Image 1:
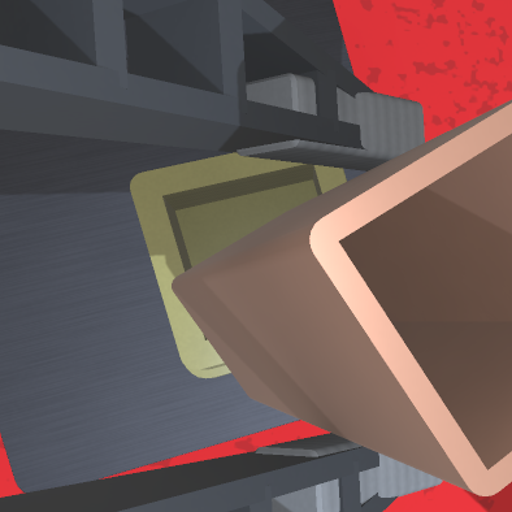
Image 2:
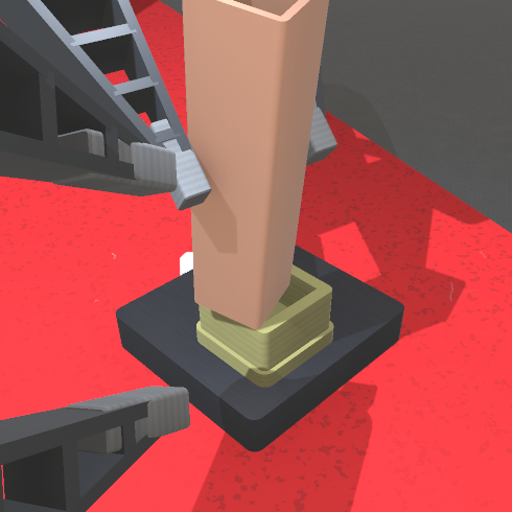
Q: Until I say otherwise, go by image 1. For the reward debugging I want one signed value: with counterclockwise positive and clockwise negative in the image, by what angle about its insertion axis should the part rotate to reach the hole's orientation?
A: -18°

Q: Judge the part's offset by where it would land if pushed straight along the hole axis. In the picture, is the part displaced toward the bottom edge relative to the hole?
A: Yes

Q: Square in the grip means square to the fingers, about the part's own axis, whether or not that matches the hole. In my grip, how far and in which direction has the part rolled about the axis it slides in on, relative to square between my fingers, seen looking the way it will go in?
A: 30° counterclockwise

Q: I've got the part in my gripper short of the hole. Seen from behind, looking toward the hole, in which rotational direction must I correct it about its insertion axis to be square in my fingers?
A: Clockwise

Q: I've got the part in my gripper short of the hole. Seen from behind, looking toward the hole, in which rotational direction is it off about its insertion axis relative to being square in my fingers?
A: Counter-clockwise

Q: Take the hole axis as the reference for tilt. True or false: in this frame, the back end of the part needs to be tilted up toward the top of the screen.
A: True

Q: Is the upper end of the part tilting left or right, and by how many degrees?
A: Right, 12 degrees

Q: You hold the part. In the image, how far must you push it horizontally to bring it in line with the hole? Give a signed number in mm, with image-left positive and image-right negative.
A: +3.3 mm
